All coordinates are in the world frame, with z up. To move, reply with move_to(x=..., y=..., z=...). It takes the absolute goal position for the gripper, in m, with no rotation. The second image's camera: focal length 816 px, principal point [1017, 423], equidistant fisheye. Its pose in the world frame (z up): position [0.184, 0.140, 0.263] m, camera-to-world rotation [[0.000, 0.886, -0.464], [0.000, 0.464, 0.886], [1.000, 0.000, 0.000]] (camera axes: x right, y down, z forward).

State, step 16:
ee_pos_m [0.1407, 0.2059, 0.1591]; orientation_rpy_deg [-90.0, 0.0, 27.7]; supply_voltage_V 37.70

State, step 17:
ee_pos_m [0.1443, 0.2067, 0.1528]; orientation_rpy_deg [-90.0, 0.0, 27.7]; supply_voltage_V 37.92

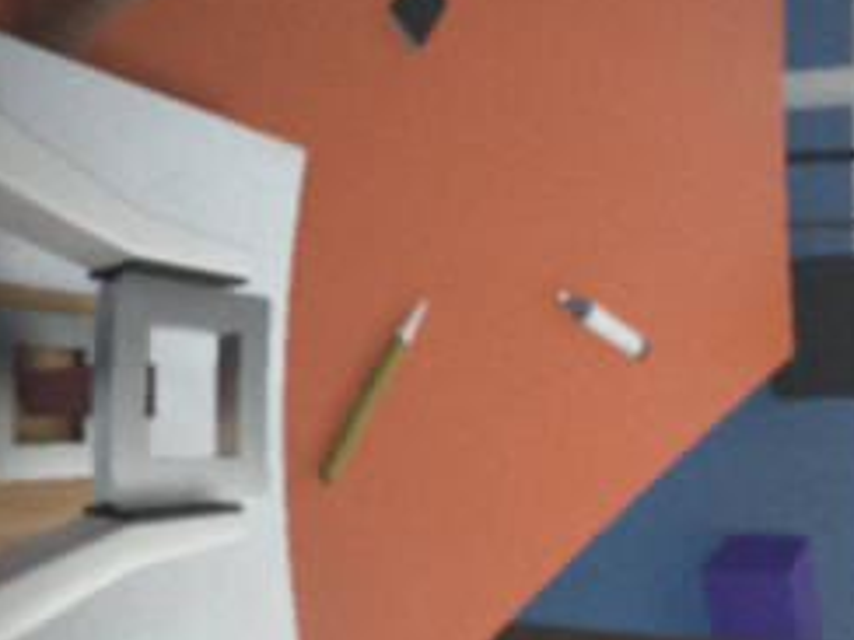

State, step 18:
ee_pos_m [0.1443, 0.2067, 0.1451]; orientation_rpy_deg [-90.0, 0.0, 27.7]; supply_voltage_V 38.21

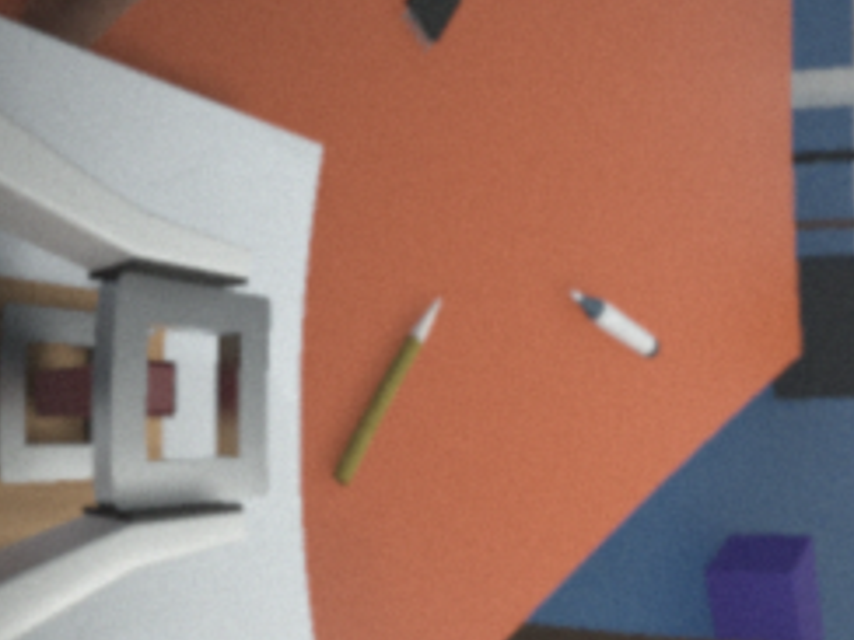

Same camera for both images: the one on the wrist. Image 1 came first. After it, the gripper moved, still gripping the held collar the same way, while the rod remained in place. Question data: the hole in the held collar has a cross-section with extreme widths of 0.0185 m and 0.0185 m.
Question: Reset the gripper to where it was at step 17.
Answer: move_to(x=0.1443, y=0.2067, z=0.1528)
